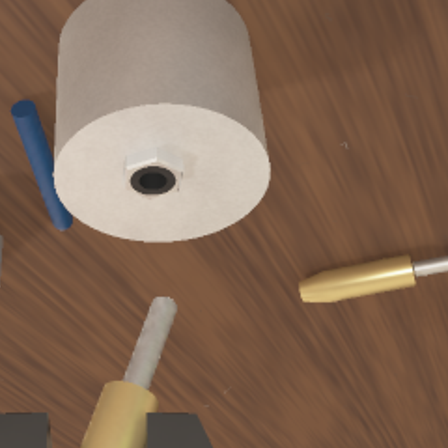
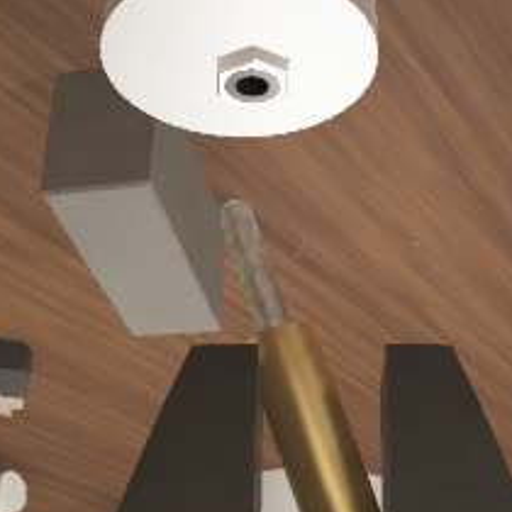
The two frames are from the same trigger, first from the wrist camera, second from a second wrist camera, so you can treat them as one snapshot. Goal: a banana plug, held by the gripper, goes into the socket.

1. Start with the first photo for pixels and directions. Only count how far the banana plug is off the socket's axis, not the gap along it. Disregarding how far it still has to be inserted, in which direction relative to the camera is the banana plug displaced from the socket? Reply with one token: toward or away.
away
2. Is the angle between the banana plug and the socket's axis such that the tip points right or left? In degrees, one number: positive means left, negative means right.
-18
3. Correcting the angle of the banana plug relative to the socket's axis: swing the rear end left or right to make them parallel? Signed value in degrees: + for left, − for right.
-18
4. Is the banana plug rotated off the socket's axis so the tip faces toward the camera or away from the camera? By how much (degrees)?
away, 5°
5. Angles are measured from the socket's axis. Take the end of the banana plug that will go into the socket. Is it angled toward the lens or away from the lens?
Away from the lens
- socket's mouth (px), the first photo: (153, 180)
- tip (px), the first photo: (166, 302)
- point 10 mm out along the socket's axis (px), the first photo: (155, 229)
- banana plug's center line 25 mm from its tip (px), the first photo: (115, 438)
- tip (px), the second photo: (232, 206)
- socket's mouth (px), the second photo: (252, 86)
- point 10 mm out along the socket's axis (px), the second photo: (250, 147)
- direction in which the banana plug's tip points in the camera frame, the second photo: [-0.32, -0.91, 0.28]
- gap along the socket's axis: 21.2 mm
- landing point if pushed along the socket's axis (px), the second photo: (239, 68)
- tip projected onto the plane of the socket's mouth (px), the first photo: (160, 195)
